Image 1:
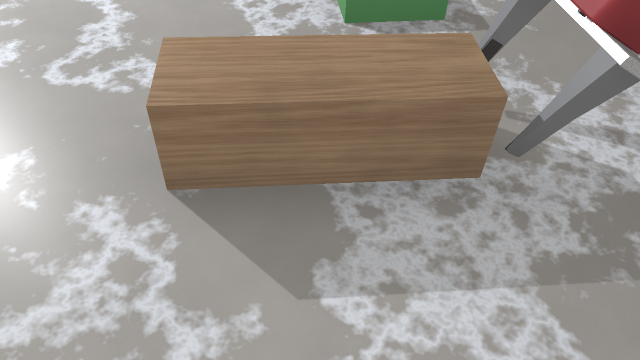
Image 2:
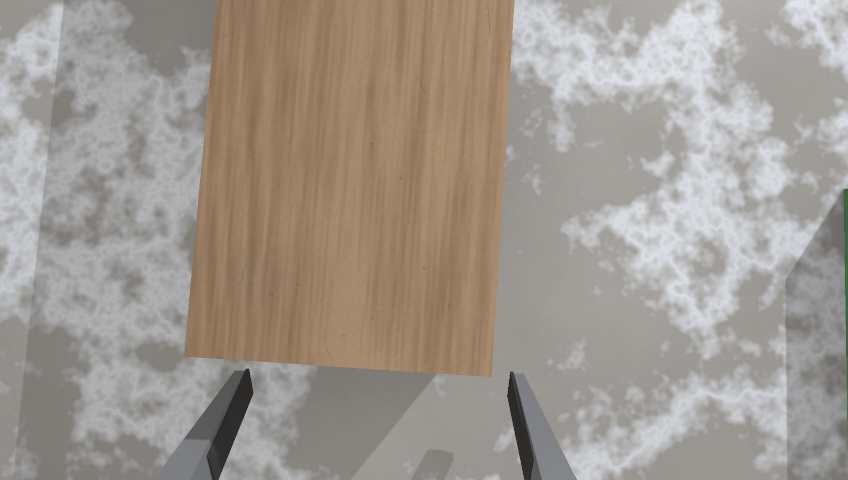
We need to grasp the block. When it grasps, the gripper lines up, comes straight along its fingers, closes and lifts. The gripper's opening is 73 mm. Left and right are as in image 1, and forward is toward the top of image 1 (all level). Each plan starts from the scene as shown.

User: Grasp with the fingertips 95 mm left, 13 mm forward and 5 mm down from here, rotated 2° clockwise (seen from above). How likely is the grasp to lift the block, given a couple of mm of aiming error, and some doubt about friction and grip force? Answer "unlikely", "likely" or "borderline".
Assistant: unlikely

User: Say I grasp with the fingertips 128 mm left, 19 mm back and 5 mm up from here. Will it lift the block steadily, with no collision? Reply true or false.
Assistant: true

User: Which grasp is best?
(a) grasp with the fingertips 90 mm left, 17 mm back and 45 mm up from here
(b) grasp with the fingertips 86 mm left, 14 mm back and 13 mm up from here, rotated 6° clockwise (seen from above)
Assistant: (b)

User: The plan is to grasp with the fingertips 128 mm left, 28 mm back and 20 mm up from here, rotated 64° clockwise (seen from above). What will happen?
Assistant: A finger hits the block on the way in.

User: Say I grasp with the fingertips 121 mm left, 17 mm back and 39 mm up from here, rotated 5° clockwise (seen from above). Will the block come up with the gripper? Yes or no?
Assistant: Yes

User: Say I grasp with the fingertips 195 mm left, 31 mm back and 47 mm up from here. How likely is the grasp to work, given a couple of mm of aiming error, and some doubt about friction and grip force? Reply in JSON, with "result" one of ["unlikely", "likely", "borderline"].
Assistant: {"result": "unlikely"}

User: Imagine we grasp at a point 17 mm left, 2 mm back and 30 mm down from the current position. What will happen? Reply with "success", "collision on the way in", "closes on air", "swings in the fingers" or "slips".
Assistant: collision on the way in

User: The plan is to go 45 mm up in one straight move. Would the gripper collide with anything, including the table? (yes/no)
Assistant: no
